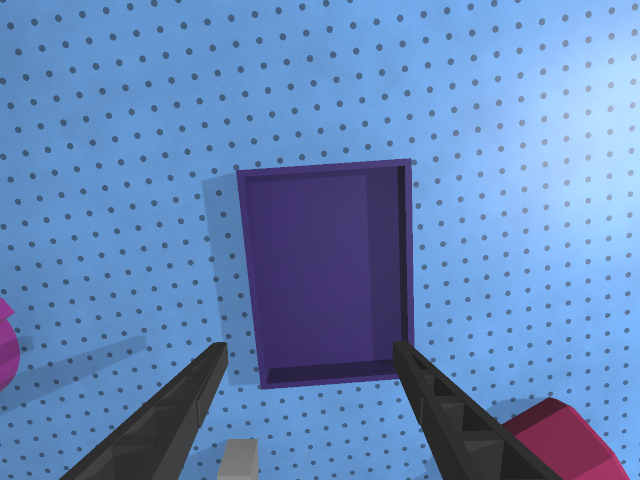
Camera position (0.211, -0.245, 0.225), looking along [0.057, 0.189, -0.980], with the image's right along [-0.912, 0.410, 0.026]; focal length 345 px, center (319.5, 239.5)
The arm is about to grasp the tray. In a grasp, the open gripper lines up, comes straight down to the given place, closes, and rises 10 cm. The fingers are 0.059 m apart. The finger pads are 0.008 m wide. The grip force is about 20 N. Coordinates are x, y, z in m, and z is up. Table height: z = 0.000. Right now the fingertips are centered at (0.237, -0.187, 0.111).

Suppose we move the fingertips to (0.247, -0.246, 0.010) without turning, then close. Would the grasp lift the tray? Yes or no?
Yes
